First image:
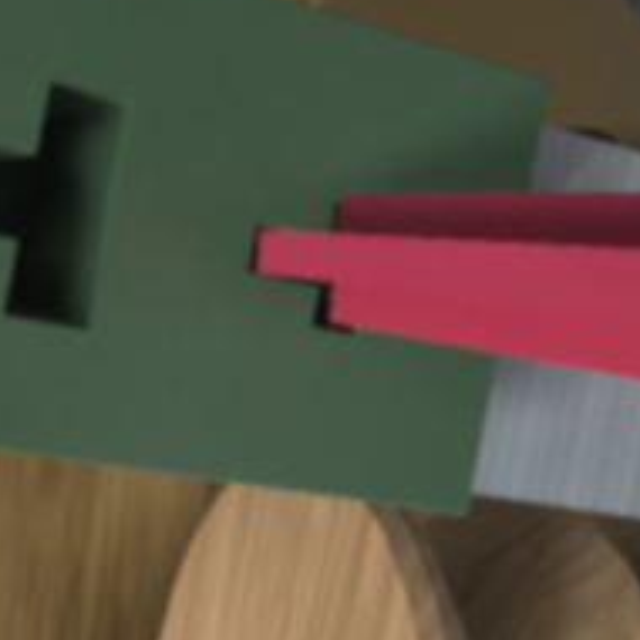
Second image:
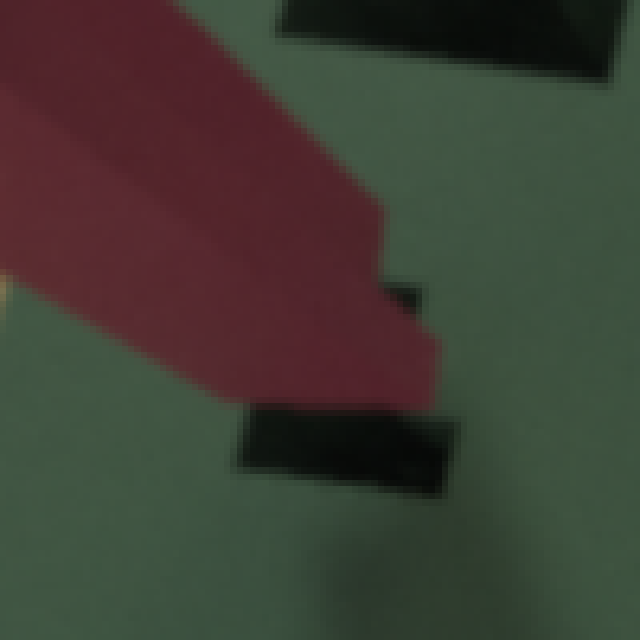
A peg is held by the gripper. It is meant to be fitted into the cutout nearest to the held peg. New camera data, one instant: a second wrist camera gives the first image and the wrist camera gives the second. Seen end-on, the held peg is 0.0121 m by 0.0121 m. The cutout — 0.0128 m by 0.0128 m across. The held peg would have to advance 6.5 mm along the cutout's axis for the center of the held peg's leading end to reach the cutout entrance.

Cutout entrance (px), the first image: (311, 260)
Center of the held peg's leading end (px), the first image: (313, 256)
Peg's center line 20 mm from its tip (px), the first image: (429, 266)
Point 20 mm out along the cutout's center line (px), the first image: (417, 272)
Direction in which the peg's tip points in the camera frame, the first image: [-0.38, -0.04, 0.92]
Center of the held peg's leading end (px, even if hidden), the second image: (345, 308)
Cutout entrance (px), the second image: (362, 383)
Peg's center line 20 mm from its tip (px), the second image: (232, 218)
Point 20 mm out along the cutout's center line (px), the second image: (254, 303)
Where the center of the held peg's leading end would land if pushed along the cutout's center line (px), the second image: (376, 334)
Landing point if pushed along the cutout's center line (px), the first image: (284, 252)

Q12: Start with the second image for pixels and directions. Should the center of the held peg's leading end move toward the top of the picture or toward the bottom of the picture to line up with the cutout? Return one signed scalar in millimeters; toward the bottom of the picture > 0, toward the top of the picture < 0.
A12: 3

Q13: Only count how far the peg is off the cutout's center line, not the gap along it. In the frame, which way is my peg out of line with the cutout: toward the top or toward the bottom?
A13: top

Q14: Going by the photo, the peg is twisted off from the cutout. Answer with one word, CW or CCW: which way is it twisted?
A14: CCW

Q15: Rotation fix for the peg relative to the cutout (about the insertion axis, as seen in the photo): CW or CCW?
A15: CW

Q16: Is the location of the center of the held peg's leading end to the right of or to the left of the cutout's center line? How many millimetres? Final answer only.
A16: 1 mm right

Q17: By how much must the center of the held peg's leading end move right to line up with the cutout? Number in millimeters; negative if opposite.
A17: -1
